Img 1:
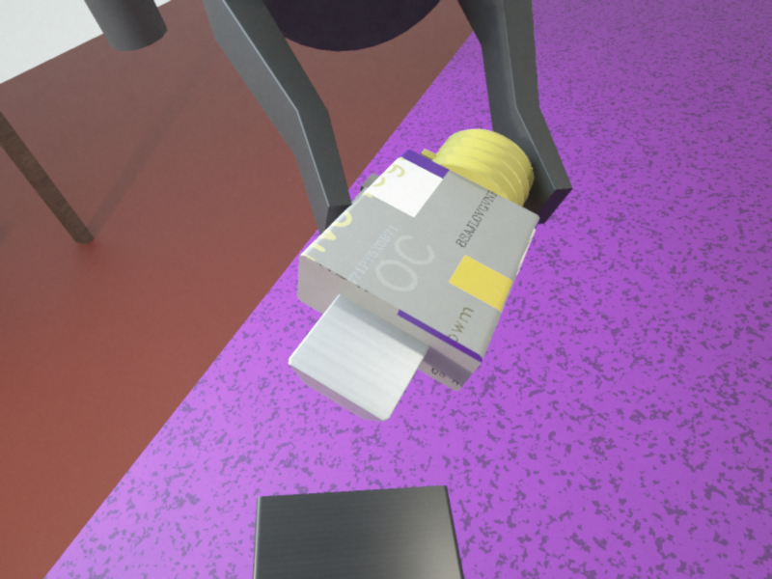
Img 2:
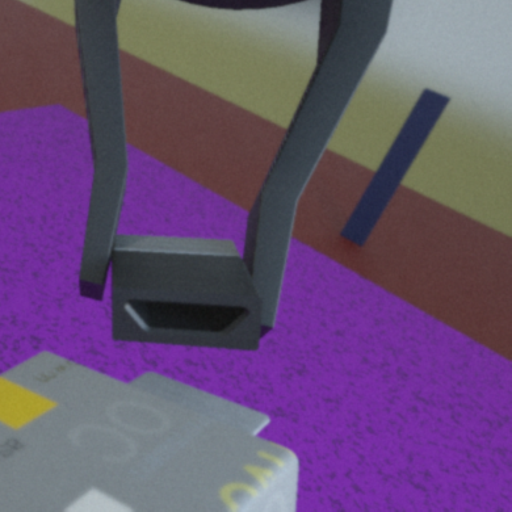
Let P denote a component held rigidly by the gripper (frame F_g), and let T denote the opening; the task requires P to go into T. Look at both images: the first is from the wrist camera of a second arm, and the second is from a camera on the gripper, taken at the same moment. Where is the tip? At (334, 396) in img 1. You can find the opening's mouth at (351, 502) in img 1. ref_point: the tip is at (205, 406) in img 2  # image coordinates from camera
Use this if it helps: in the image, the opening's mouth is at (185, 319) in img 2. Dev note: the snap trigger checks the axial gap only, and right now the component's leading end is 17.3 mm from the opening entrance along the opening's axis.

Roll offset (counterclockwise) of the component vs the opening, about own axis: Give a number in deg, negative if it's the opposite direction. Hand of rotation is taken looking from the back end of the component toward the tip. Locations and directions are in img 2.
0.9
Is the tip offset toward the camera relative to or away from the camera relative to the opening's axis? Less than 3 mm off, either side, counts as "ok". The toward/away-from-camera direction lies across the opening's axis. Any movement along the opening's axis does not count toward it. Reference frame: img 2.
away
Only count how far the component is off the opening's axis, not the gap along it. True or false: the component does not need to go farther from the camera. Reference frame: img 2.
True
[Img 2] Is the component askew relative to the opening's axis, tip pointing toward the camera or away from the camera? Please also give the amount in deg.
away, 16.5°
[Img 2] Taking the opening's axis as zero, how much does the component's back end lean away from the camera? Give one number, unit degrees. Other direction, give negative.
-16.5
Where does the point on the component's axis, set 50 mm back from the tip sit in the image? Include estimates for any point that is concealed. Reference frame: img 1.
(458, 209)
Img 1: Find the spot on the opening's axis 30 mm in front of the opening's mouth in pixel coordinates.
(339, 316)
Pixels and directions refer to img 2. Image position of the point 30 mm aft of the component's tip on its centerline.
(77, 504)
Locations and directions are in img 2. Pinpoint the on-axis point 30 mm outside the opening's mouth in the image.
(214, 438)
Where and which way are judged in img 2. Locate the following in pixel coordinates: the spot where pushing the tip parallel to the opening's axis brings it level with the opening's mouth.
(190, 342)
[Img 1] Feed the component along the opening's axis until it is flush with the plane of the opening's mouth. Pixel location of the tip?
(340, 513)
